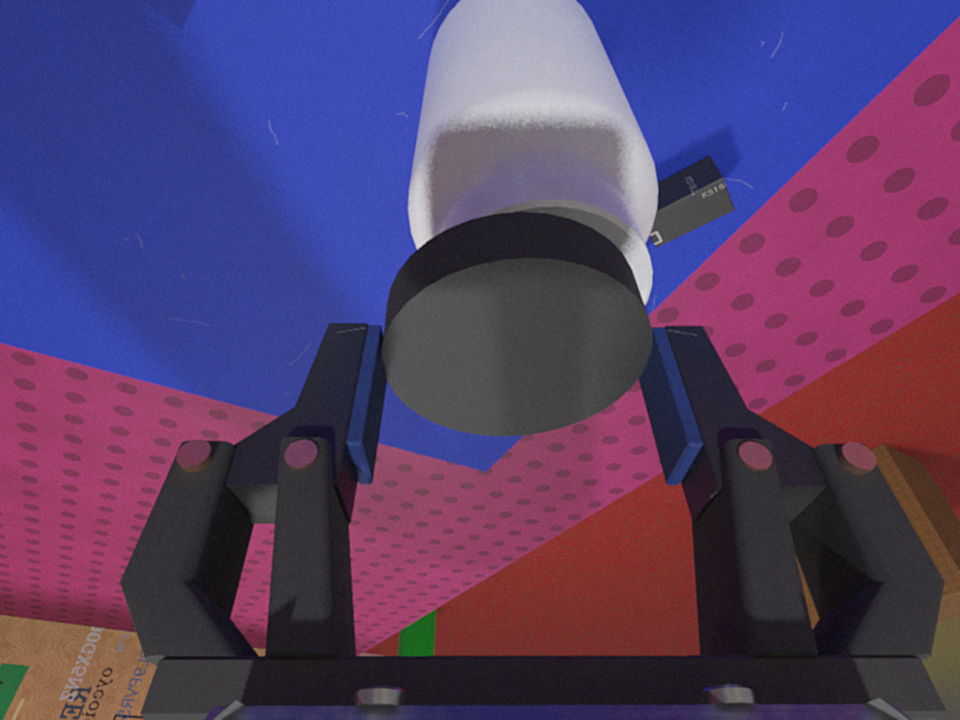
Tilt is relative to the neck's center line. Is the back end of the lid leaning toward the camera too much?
No
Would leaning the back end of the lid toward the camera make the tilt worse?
No
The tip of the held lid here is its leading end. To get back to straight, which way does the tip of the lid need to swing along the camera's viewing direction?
Away from the camera
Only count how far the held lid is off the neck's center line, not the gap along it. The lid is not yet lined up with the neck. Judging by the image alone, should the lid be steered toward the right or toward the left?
Toward the right
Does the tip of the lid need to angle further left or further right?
Further right
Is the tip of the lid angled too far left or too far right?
Too far left
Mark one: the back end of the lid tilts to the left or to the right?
right
